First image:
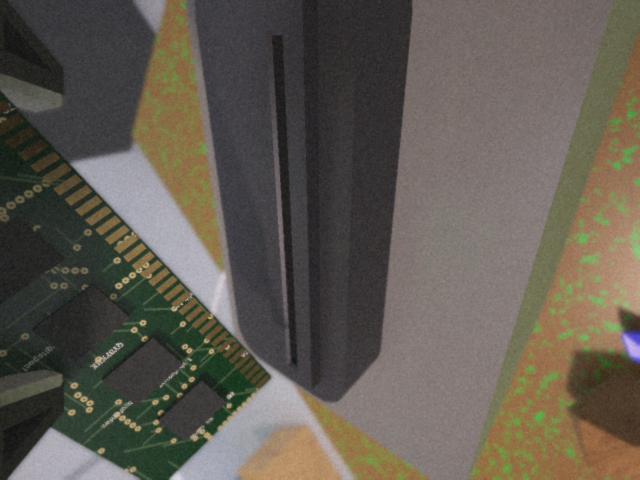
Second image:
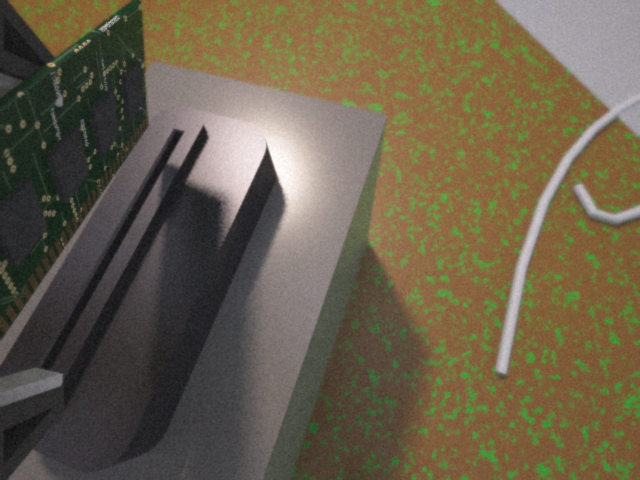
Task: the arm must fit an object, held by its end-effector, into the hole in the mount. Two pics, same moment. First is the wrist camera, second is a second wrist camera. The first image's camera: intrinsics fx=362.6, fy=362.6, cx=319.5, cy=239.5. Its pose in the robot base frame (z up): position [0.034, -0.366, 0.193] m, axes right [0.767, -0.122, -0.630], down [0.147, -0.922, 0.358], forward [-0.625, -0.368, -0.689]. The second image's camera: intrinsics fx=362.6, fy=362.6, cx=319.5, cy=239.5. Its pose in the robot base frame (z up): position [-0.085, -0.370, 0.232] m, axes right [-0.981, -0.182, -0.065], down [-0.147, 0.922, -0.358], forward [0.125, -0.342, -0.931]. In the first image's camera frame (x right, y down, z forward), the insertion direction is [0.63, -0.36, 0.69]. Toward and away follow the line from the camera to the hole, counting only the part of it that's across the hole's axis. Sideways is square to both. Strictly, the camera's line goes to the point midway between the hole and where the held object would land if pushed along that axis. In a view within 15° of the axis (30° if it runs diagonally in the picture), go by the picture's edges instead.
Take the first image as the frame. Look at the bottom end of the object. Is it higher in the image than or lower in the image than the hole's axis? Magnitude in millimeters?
higher, 5.6 mm

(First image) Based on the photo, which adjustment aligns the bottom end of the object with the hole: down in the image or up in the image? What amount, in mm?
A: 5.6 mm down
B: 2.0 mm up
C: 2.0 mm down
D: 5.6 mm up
A

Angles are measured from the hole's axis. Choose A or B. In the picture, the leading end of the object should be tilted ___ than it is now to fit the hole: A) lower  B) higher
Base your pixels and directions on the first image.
A

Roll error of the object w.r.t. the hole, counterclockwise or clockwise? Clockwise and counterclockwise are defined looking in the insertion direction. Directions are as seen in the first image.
counterclockwise

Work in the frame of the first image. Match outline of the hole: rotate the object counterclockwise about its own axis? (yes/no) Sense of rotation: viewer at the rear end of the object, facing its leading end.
no

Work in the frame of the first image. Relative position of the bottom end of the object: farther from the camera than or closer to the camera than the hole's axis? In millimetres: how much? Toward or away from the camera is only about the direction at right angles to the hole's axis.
farther, 6.0 mm

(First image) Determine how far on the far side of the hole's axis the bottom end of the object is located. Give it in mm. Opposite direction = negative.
6.0

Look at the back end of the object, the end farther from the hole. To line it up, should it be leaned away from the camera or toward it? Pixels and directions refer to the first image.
Toward it
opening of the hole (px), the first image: [285, 237]
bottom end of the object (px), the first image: [163, 261]
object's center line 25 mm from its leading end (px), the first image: [30, 365]
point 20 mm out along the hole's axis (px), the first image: [204, 278]
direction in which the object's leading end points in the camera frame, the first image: [0.72, -0.64, 0.28]
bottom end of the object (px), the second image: [79, 220]
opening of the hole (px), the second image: [115, 242]
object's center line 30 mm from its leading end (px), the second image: [40, 79]
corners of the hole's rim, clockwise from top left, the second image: [173, 132], [180, 134], [40, 382], [32, 378]
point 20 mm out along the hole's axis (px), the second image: [60, 209]
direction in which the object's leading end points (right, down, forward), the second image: [-0.29, 0.64, 0.72]
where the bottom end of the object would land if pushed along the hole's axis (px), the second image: [138, 256]
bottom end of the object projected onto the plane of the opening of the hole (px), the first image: [258, 220]

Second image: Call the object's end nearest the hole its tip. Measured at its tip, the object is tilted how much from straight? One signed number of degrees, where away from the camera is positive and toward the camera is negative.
+9°

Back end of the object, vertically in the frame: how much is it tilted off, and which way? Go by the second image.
28°, up

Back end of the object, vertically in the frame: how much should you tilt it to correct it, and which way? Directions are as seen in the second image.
28°, down
